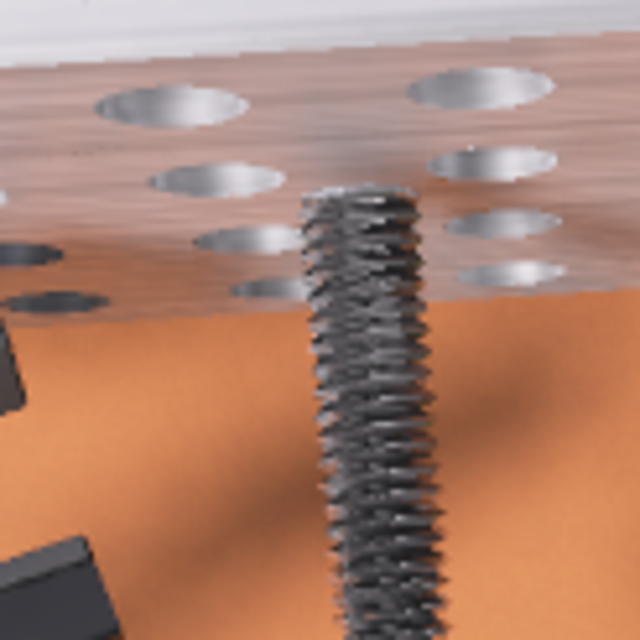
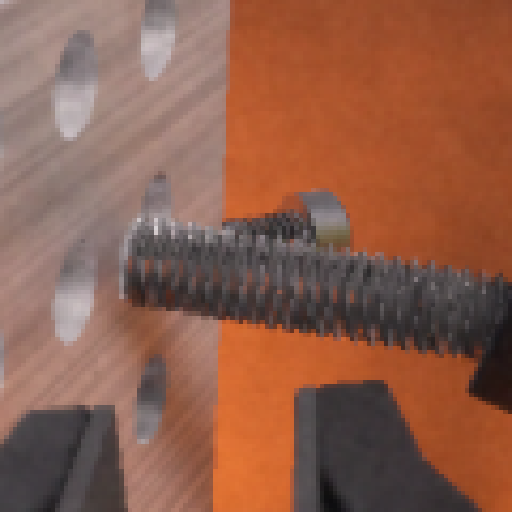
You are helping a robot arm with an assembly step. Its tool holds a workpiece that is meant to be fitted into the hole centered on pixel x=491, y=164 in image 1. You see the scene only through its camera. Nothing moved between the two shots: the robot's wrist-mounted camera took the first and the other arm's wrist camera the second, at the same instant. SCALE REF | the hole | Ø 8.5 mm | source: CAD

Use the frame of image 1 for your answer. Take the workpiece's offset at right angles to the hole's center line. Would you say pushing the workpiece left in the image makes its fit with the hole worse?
Yes
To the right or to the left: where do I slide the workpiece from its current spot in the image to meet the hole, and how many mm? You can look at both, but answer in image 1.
To the right, 9 mm
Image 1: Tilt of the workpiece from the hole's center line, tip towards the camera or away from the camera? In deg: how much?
0°
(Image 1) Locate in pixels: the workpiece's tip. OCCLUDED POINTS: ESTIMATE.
(358, 197)
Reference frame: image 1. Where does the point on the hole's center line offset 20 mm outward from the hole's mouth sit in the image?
(514, 473)
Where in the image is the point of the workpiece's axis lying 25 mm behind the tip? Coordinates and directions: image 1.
(390, 585)
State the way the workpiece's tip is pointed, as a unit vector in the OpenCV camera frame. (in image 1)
[-0.09, -0.99, 0.05]
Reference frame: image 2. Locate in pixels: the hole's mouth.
(154, 220)
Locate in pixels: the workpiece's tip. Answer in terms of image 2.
(134, 259)
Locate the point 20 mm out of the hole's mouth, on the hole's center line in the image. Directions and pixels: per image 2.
(372, 256)
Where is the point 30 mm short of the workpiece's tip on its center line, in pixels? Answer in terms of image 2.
(479, 317)
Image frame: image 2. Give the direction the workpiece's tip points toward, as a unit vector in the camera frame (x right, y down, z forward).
[-0.97, -0.16, 0.15]
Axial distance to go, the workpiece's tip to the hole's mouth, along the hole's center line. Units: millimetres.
2 mm
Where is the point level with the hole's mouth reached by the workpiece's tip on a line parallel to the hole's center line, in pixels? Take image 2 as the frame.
(117, 256)
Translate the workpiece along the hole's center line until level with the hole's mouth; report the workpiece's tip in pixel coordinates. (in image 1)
(356, 173)
